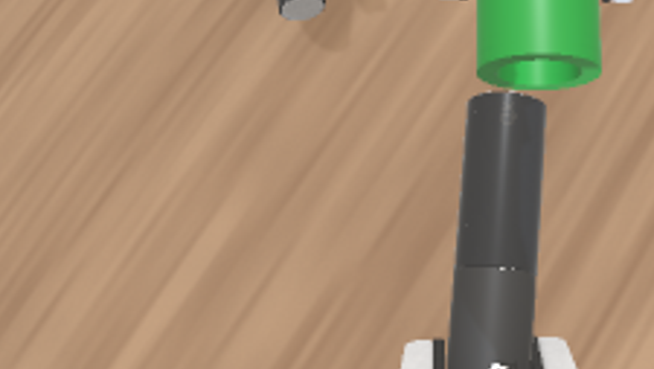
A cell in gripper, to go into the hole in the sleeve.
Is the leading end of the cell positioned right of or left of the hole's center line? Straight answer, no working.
left
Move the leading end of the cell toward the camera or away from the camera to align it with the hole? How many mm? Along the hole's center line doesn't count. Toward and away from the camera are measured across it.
away, 4.3 mm
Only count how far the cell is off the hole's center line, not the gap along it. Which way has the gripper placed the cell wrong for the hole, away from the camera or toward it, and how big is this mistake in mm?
Toward the camera, 4.3 mm.
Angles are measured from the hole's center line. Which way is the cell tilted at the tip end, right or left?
Right
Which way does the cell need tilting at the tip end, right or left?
Left
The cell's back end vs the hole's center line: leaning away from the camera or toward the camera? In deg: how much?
toward, 3°
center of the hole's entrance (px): (539, 73)
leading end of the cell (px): (507, 103)
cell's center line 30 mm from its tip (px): (491, 332)
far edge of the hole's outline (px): (538, 85)
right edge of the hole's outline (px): (582, 72)
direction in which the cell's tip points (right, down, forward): [0.08, -0.95, 0.29]
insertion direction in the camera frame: [0.01, -0.97, 0.24]
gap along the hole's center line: 5.3 mm
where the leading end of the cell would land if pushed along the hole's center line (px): (506, 64)
